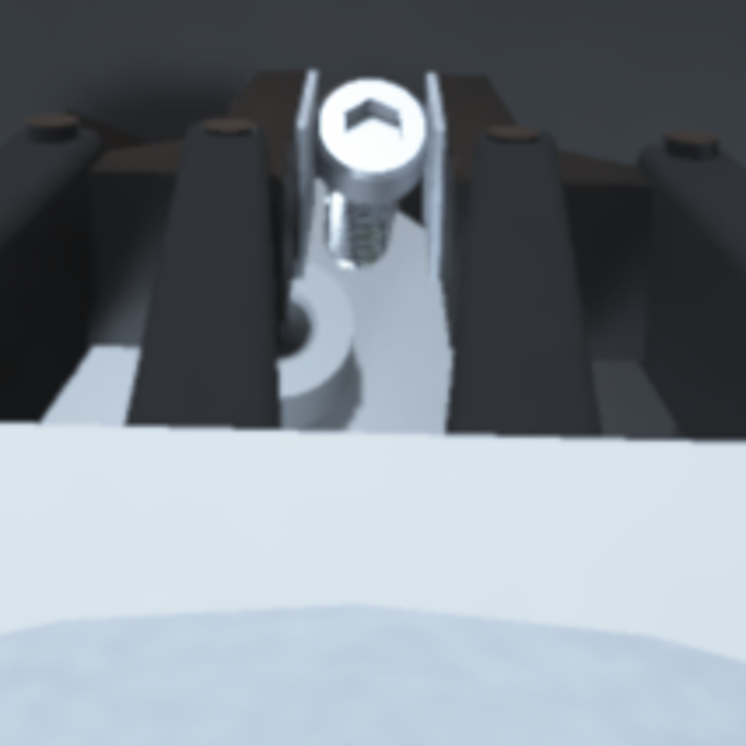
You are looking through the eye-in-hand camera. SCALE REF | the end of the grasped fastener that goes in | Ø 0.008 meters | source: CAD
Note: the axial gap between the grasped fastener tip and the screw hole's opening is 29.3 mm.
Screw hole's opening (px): [277, 324]
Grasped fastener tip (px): [356, 240]
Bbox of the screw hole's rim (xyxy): [242, 293, 311, 356]
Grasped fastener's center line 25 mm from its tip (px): [372, 130]
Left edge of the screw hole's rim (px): [242, 324]
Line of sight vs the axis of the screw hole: 26°
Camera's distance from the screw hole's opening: 21.7 cm
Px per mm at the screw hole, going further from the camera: 6.8
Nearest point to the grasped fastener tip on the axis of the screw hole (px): [272, 213]
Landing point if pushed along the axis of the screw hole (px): [352, 348]

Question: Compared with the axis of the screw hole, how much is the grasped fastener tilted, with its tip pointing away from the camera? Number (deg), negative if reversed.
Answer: 2

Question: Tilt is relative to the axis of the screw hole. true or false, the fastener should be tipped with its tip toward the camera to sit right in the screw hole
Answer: true

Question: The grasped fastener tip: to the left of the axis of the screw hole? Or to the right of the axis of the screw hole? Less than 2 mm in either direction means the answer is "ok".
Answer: Right

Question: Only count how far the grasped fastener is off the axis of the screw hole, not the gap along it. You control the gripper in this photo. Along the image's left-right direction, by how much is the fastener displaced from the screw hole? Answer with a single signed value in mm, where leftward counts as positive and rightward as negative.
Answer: -10.0 mm

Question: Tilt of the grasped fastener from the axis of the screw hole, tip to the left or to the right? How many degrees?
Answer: Left, 3°

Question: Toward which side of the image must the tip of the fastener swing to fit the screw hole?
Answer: Right

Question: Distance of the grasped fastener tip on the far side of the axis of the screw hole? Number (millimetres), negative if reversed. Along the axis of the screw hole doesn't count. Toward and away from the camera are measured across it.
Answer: -3.6
